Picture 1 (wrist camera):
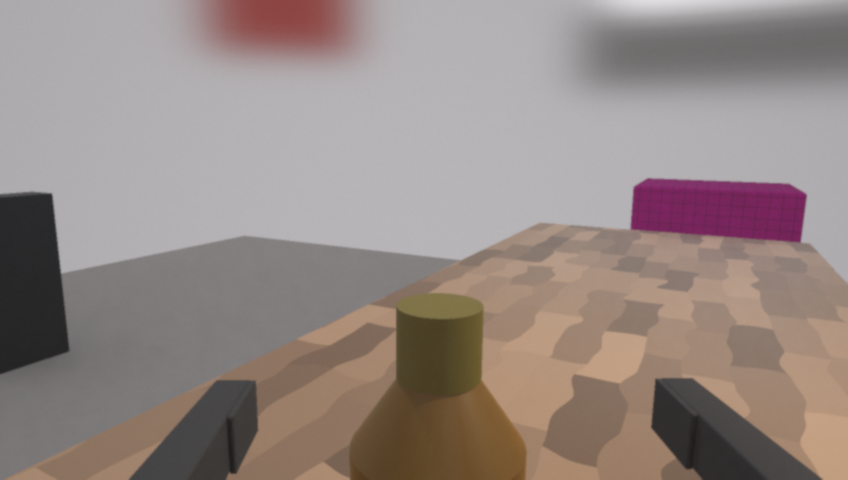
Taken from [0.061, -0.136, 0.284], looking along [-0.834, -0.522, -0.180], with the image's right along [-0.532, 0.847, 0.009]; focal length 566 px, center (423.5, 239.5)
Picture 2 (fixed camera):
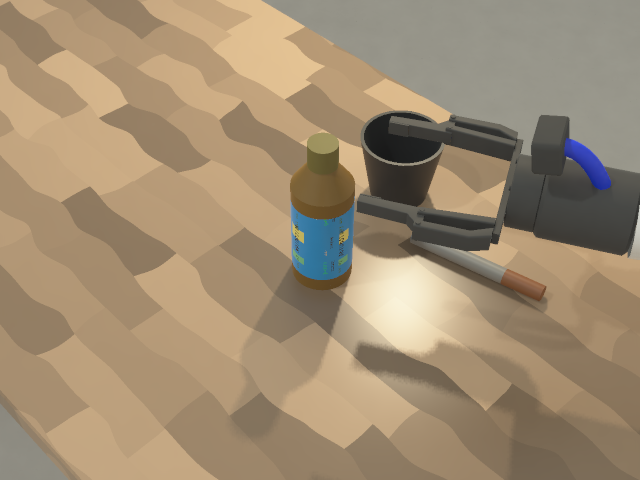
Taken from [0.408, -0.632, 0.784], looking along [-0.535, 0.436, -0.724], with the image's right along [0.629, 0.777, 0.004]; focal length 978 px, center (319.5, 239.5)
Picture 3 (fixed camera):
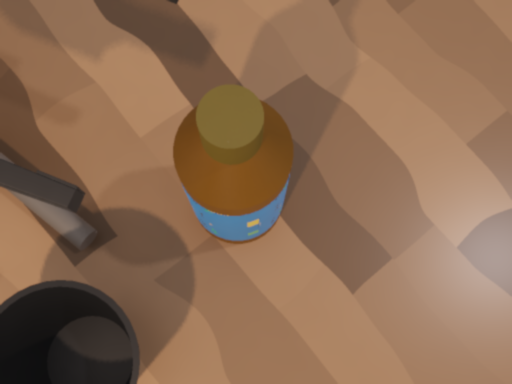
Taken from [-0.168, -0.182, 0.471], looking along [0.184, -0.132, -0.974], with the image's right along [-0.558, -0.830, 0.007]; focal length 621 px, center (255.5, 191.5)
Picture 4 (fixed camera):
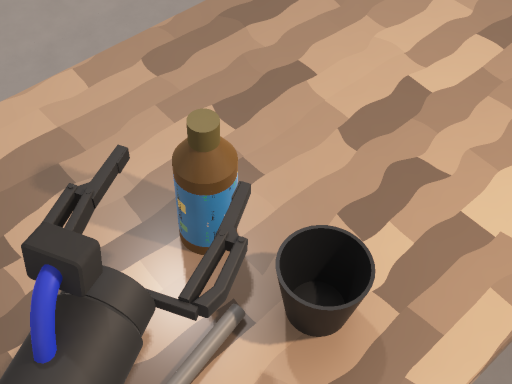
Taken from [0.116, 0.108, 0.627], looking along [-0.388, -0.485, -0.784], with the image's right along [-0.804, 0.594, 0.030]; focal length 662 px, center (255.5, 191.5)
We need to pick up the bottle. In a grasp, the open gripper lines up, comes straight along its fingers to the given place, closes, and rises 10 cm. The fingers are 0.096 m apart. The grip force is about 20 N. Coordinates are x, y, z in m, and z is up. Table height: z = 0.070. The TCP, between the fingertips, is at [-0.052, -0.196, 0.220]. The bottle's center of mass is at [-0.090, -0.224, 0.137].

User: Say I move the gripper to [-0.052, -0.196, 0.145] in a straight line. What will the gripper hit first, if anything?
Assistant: Nothing
